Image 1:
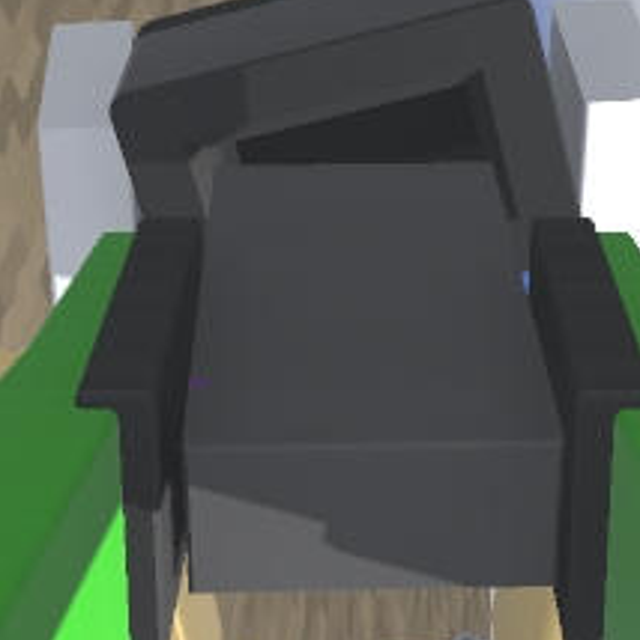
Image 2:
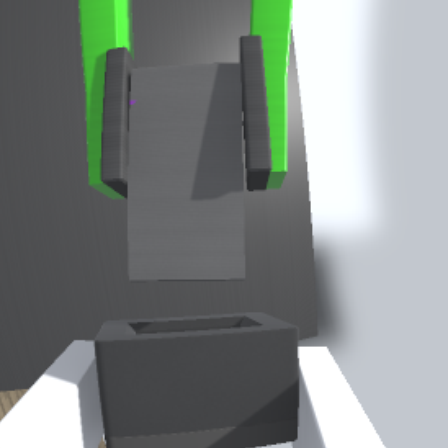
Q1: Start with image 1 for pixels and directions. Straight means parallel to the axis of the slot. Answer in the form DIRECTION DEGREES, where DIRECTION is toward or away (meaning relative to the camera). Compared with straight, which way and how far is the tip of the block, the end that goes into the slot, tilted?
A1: toward 1.8

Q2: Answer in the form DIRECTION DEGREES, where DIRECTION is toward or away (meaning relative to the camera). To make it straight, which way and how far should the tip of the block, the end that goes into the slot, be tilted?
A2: away 1.8

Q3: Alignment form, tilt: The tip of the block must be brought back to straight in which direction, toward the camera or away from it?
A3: The tip must be brought back 1.8° away from the camera.

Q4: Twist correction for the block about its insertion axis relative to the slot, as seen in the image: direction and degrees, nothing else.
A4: counterclockwise 14.5°

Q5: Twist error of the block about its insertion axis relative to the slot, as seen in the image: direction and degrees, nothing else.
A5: clockwise 14.5°

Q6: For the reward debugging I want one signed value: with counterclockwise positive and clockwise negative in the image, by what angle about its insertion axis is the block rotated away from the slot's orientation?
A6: -14.5°
